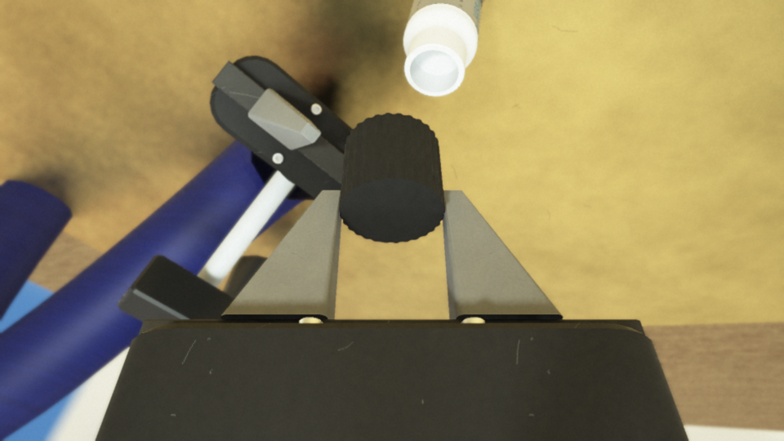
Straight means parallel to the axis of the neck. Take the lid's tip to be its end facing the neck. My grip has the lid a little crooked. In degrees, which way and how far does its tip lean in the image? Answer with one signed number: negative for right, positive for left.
10°

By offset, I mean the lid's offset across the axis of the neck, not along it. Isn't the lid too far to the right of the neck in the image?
No

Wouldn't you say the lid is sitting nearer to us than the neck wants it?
No

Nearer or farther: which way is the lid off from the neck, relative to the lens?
Farther

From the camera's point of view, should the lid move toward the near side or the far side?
Toward the near side.

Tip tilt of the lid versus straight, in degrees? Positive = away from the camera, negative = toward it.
+3°

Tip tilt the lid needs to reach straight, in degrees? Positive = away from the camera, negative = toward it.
-3°
